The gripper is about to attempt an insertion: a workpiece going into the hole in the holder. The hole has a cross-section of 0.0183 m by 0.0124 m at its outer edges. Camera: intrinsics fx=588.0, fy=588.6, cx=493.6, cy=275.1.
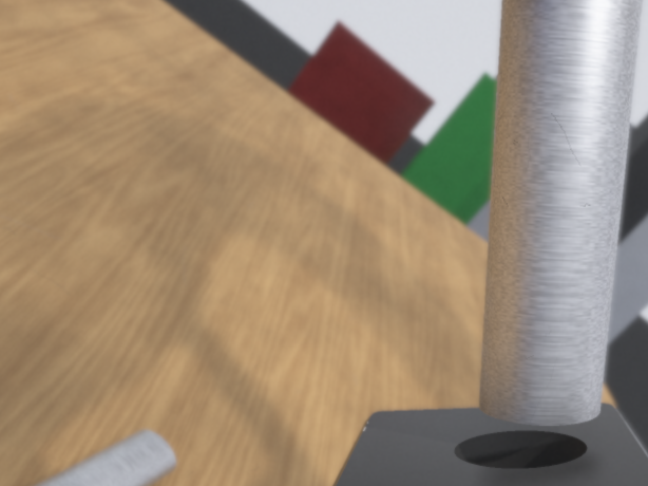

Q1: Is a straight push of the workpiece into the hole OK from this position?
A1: Not yet. Swing the workpiece's back end 5° left and 5° away from the camera, pivoting on its tip. Twist it 4° clockwise, as seen from its back end. Move the workpiece 3 mm left and 4 mm toward the camera. Then push it straight in.

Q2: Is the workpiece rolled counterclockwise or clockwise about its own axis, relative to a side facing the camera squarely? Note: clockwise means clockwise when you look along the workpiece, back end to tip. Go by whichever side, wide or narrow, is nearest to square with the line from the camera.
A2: Counterclockwise
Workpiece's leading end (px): (539, 406)
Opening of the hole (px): (520, 448)
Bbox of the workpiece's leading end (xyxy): [478, 390, 600, 425]
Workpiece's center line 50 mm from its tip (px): (569, 32)
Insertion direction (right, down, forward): [0.03, 0.99, 0.13]
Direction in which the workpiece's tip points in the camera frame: [-0.06, 0.98, 0.21]
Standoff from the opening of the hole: 5 mm
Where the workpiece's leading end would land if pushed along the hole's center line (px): (540, 437)
